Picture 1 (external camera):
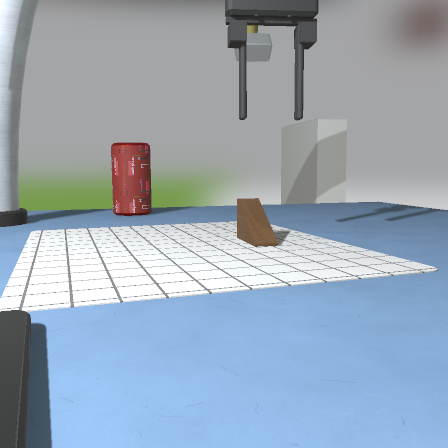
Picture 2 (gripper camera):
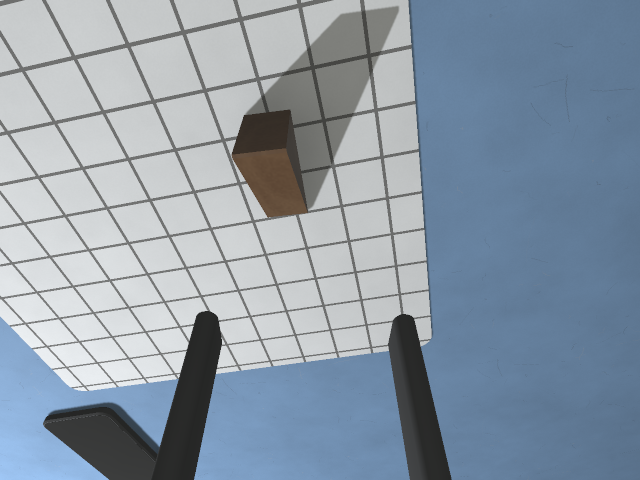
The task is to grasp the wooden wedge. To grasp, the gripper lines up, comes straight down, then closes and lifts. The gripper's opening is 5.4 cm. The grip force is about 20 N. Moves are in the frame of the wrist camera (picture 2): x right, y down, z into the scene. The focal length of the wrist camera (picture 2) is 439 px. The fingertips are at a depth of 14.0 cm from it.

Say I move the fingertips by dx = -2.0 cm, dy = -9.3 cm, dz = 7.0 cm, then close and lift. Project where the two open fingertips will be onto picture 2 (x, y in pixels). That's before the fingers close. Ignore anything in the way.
(212, 104) and (325, 107)

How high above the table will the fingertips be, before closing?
1.8 cm

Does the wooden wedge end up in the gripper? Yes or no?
No

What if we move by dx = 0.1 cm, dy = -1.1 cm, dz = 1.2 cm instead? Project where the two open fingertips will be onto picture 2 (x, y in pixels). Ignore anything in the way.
(232, 288) and (387, 291)

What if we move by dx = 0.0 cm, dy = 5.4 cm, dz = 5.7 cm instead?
(249, 423) and (369, 424)
